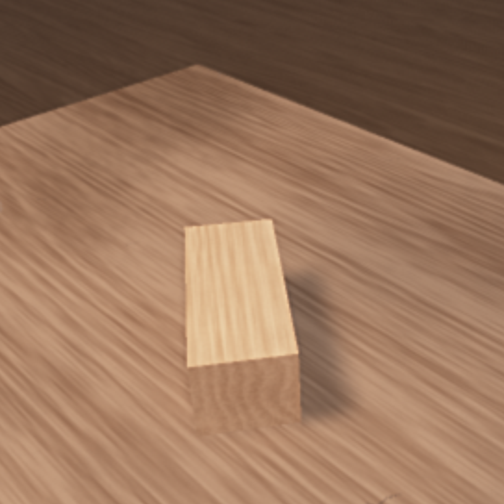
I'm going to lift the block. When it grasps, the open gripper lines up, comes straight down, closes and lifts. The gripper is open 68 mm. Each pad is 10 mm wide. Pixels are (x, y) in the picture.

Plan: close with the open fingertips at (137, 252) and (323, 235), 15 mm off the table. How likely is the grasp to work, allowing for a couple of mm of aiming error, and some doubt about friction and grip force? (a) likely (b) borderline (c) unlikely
b
